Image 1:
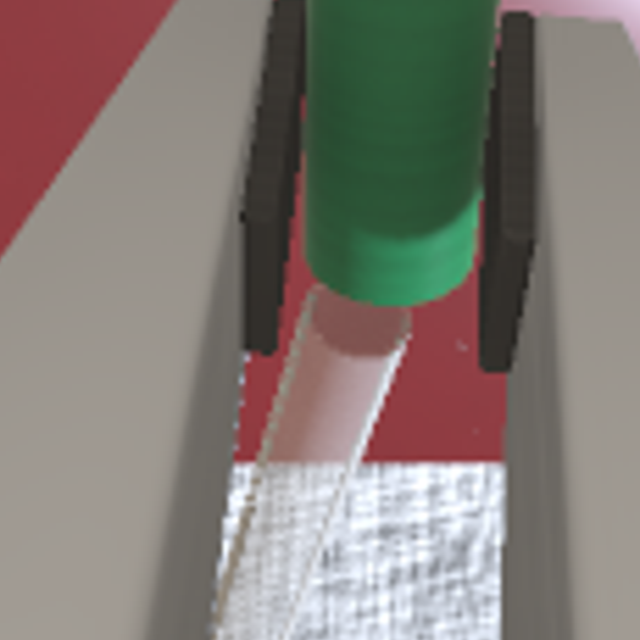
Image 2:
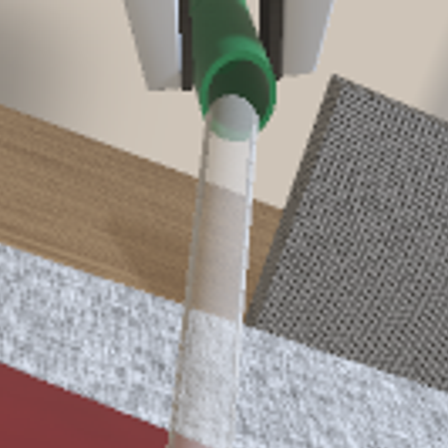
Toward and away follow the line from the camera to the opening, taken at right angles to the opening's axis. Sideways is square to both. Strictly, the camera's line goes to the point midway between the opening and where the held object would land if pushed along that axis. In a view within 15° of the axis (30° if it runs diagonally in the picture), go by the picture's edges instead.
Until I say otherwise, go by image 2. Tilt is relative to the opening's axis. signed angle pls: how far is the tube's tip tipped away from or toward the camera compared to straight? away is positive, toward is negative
-6°
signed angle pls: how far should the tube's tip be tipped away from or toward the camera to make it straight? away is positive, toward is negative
+6°
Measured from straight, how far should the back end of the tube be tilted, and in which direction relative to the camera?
6°, toward the camera
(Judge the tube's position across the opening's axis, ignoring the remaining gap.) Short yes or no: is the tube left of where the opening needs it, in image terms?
Yes
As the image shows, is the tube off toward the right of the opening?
No
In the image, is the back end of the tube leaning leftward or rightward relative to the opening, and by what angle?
Leftward, 13°
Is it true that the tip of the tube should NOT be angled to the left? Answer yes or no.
no
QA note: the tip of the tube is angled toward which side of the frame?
Right
